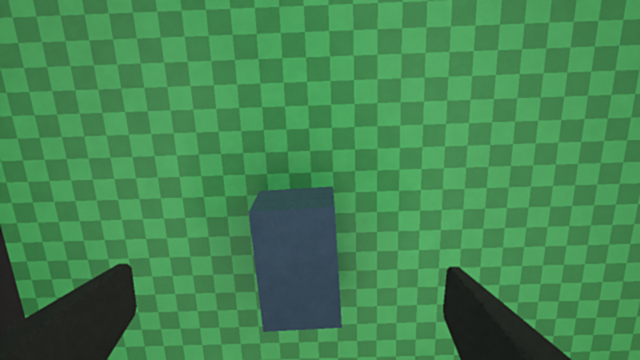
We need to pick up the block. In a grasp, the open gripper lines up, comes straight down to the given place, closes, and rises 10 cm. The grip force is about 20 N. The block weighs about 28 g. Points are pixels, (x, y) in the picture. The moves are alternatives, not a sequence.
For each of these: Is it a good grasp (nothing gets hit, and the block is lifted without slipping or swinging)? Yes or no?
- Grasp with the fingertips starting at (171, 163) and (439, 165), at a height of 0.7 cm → No
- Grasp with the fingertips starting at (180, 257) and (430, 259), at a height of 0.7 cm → Yes
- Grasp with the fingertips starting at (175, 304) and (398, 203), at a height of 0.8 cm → Yes
